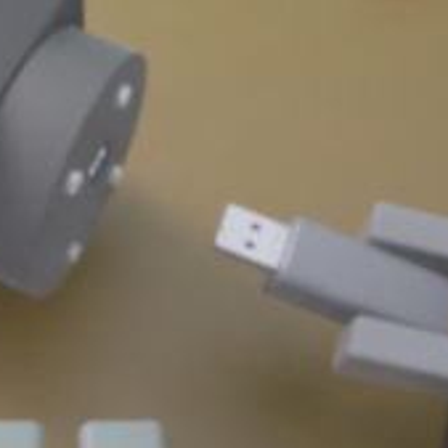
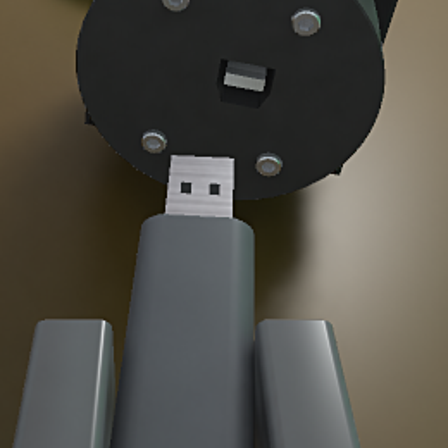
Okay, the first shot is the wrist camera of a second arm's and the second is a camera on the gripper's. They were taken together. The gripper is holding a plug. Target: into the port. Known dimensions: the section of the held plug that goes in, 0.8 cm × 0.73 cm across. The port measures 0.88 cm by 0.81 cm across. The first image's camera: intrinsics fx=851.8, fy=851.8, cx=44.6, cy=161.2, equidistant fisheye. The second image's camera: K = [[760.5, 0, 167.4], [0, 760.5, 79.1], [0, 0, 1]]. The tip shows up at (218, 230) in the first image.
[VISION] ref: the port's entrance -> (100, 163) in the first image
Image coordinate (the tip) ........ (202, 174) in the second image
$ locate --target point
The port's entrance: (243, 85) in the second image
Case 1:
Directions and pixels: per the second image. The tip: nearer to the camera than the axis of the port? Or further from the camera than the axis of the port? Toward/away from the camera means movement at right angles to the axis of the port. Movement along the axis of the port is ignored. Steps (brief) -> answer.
The second image: tip at (202, 174), port at (243, 85)
The first image: tip at (218, 230), port at (100, 163)
Let g be the gap along the axis, d the offset away from the second image's camera, and s the offset to the right in the second image
s ≈ -3.8 mm
In the second image it looks 12.5 mm out along the axis: 0.55 g + 0.84 d + 0.02 s = 12.5
In the first image it looks 24.2 mm out along the axis: 0.98 g + 0.18 d + 0.09 s = 24.2
Solving: g = 25.3 mm, d = -1.6 mm
Answer: Nearer

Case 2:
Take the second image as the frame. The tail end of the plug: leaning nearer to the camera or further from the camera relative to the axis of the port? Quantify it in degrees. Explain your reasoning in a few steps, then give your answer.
If it were straight, the plug would be seen about 40° from end-on
It's seen about 47° from end-on
Its tail end leans 47 - 40 = 7° further from the camera, so its tip points nearer to the camera
Answer: Further, 7°

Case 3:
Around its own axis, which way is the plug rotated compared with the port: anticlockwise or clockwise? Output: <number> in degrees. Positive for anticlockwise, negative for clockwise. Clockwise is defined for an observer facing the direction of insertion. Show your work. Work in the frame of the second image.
Across its tip, its midline runs from (172, 173) to (232, 176)
Matched to the port, that would run from (172, 170) to (232, 179)
So it's rolled about 8° anticlockwise
Answer: 8

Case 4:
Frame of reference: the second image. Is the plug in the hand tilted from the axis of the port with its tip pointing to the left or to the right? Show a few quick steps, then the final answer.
Tip at (202, 174)
30 mm back along its center line: (187, 392)
If it were straight, that would be at (165, 368)
The difference has a component of 25.0 px to the right
At about 10.0 px/mm, that's 25.0 / 10.0 = 2.5 mm
Its tail end leans asin(2.5 / 30) = 5° that way, so its tip points to the left
Answer: Left

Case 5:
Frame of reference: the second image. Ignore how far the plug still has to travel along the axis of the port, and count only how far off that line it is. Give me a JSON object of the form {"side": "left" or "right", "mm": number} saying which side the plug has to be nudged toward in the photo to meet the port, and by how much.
{"side": "right", "mm": 3.8}

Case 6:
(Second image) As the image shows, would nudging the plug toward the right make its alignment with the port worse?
No
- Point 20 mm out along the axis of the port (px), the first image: (198, 205)
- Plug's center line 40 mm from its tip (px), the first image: (413, 308)
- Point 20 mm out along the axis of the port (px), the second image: (232, 163)
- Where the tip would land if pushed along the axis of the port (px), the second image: (221, 73)
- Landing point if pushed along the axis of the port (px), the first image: (92, 175)

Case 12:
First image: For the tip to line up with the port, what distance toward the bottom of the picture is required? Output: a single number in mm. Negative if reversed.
-2.7

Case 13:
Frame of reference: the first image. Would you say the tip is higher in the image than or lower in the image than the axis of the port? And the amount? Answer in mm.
Lower, 2.7 mm
